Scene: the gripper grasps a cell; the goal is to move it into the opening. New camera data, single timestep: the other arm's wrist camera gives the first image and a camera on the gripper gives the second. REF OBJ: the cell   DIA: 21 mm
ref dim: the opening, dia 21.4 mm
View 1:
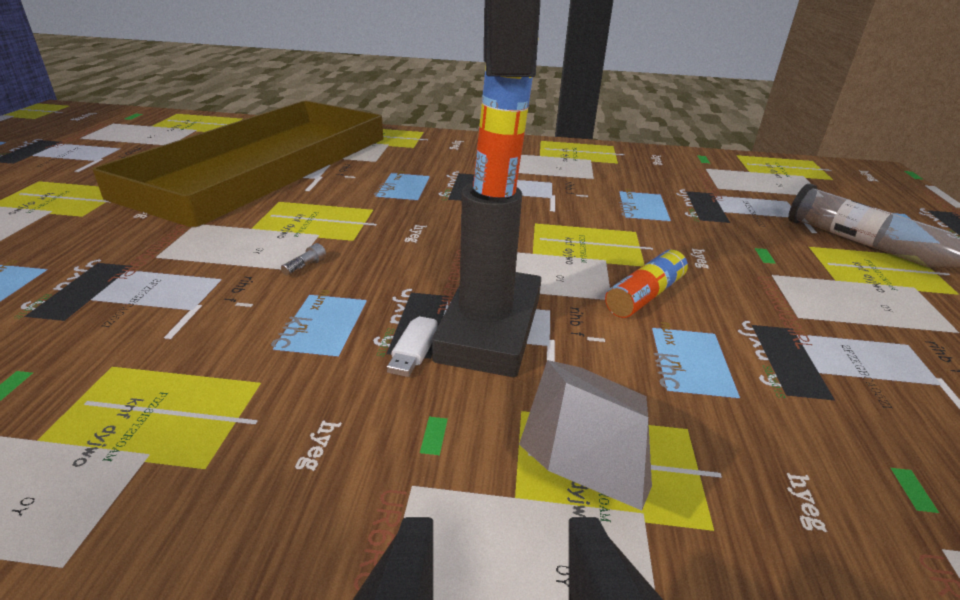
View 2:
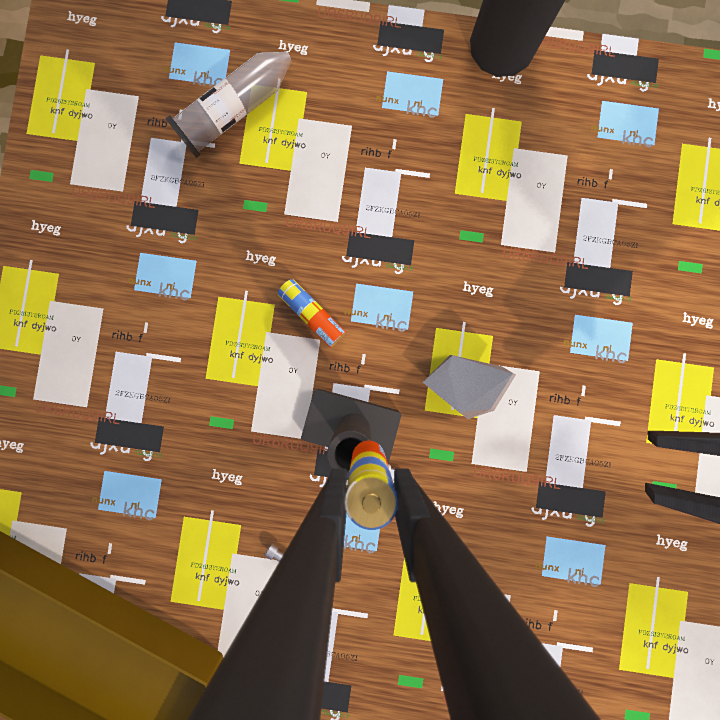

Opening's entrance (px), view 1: [492, 191]
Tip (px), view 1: [494, 189]
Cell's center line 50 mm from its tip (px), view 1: [507, 82]
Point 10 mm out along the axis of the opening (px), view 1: [493, 172]
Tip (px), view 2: [368, 457]
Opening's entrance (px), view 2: [350, 454]
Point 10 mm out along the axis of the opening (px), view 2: [350, 459]
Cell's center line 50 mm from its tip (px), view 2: [370, 484]
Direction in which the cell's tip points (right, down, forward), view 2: [0.02, 0.09, 1.00]
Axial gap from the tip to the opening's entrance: 6.0 mm
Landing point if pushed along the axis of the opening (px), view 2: [368, 454]
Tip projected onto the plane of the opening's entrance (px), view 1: [493, 200]
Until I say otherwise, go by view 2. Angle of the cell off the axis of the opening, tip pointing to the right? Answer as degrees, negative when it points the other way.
1
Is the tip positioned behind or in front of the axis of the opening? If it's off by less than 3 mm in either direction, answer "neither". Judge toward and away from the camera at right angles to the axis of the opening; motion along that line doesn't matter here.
neither
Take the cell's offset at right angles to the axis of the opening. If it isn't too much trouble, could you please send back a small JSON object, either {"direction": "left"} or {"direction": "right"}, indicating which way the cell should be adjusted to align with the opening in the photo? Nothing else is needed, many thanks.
{"direction": "left"}
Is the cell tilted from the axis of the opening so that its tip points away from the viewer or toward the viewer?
Away
